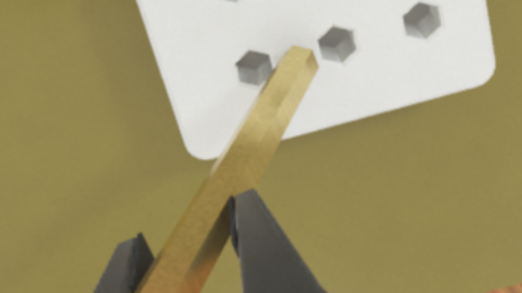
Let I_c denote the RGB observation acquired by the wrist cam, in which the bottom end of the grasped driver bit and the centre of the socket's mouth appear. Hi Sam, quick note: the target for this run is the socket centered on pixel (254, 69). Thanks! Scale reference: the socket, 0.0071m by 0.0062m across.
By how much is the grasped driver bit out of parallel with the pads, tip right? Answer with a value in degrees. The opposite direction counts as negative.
23.8
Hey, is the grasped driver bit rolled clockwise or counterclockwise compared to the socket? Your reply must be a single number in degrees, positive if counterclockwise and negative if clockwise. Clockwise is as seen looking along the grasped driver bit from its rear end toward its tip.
7.3
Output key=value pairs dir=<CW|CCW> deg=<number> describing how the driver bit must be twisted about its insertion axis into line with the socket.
dir=CW deg=7.3
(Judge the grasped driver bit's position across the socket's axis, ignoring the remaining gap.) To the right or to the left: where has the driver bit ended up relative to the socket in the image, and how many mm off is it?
To the right, 8 mm
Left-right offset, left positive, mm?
-8 mm
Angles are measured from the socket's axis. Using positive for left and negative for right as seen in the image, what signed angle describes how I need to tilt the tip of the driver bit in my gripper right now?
21.9°
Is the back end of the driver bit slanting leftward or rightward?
It slants leftward.
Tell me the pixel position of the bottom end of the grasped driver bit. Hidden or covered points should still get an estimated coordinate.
(300, 61)
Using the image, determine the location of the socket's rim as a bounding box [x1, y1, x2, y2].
[235, 51, 273, 87]
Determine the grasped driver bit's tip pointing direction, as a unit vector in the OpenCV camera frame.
[0.34, -0.50, 0.80]
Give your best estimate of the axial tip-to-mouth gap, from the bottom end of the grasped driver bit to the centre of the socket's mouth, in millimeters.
1
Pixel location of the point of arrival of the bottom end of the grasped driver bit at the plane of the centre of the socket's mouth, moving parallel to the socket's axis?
(299, 59)
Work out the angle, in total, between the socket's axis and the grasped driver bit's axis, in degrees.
21.9
